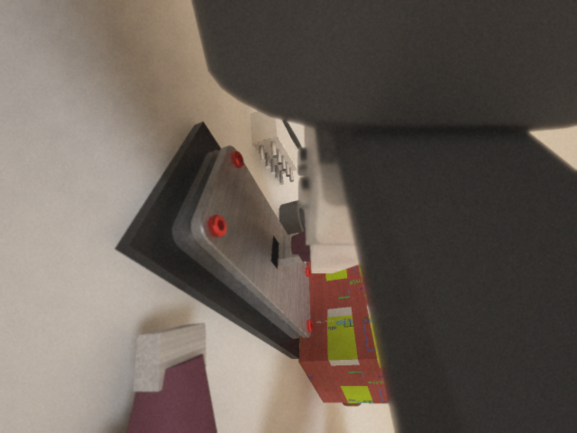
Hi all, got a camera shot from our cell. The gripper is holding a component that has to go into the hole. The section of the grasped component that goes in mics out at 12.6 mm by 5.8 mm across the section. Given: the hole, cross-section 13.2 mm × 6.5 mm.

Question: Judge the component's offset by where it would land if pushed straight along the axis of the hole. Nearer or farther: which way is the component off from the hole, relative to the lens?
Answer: Farther
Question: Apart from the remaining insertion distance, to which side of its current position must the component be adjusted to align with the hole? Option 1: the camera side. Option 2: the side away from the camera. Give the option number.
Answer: 1
